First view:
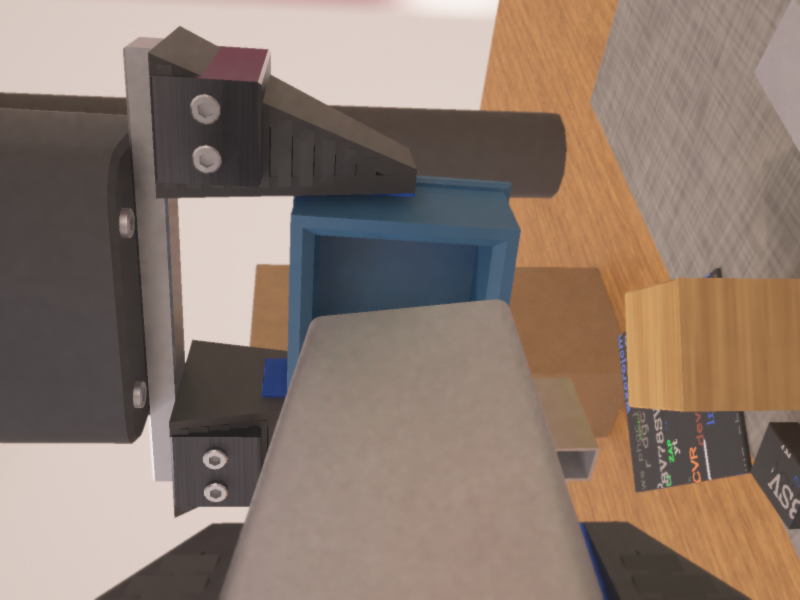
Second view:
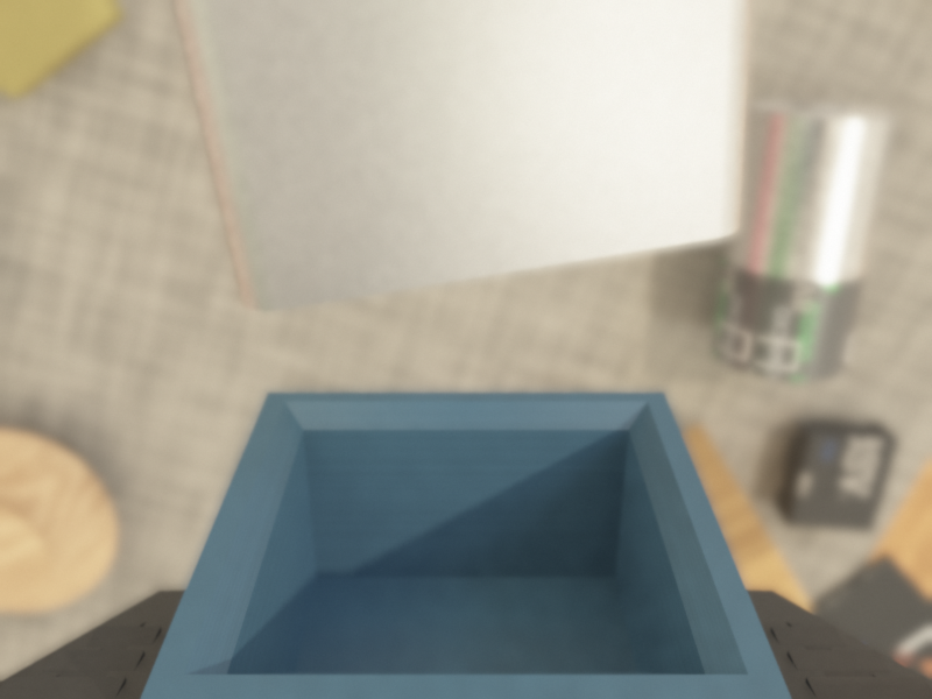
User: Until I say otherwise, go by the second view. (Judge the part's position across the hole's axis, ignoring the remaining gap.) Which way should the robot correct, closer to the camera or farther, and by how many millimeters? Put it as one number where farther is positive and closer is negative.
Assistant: -2.5 mm
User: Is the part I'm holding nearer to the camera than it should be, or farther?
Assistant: It's farther than it should be.
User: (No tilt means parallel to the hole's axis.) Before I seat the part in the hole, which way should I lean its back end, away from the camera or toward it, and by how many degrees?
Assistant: Away from the camera, by 3 degrees.
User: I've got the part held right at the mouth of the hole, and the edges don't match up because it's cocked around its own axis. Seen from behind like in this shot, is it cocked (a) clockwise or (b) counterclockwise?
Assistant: b
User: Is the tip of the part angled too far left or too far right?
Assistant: Too far right
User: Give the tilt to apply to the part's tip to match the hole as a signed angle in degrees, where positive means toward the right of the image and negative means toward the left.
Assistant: -5°
